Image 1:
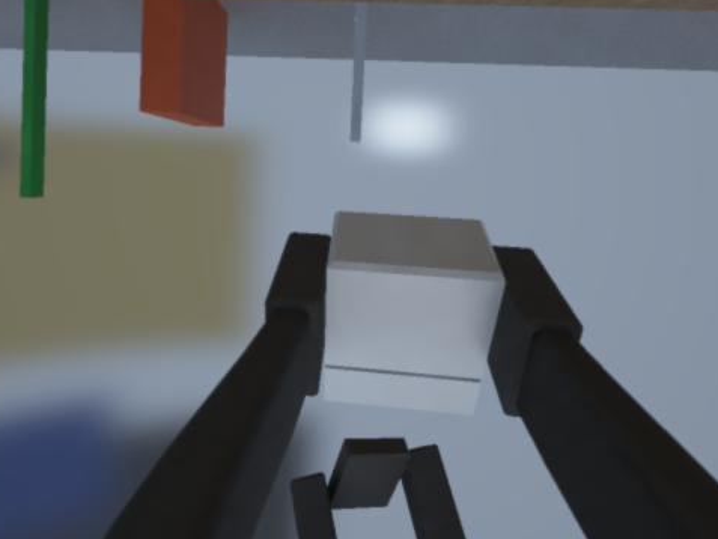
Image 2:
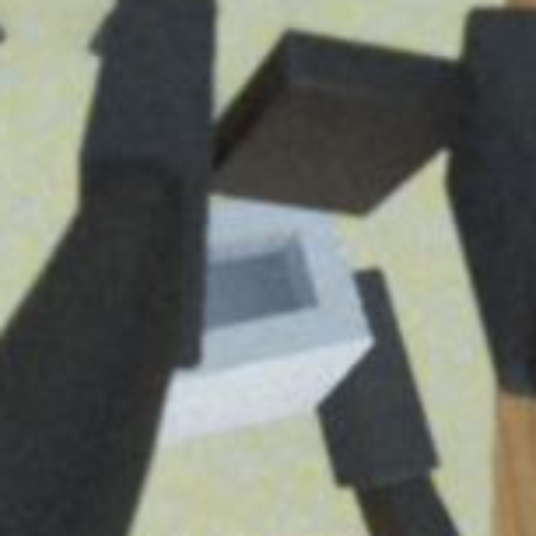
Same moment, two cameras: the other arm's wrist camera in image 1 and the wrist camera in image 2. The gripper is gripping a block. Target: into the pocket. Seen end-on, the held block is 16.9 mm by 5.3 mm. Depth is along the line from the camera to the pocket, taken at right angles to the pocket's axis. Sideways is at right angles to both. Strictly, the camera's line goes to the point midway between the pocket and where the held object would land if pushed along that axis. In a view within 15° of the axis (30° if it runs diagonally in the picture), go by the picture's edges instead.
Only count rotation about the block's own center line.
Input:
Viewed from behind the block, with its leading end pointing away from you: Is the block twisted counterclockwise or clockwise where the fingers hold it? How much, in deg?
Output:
counterclockwise, 2.3°
